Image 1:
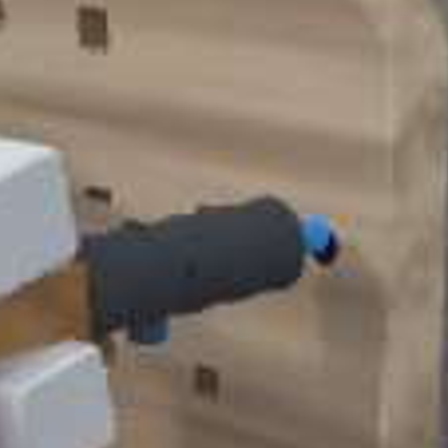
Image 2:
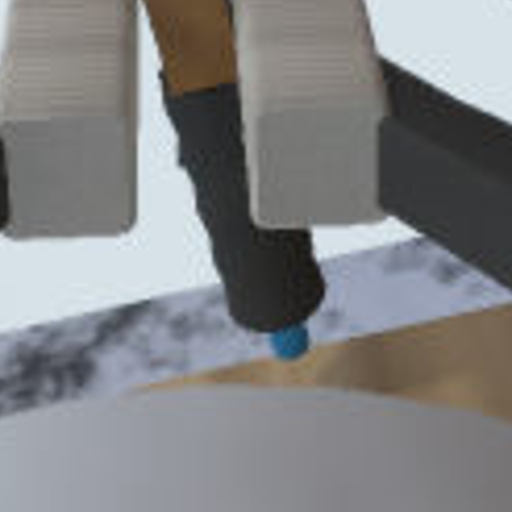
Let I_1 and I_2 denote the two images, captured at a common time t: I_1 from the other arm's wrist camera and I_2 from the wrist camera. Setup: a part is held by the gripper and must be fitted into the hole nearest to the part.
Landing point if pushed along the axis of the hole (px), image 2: [303, 385]
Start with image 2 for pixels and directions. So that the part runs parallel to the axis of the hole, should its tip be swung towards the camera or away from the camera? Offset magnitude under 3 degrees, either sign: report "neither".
neither
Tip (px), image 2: [291, 346]
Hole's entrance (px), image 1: [323, 246]
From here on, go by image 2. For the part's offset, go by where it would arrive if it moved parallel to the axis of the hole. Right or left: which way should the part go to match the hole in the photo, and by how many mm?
Right, 2.4 mm
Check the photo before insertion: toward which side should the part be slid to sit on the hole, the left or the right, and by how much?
The right, 2.4 mm
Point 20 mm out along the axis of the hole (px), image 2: [286, 229]
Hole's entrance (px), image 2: [335, 403]
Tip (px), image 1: [316, 232]
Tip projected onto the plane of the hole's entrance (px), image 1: [347, 224]
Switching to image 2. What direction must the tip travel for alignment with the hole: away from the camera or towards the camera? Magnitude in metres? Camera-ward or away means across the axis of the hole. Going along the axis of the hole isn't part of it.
Towards, 0.0035 m
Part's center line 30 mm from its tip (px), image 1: [81, 288]
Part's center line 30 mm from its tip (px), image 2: [213, 84]
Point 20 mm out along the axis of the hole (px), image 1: [183, 284]
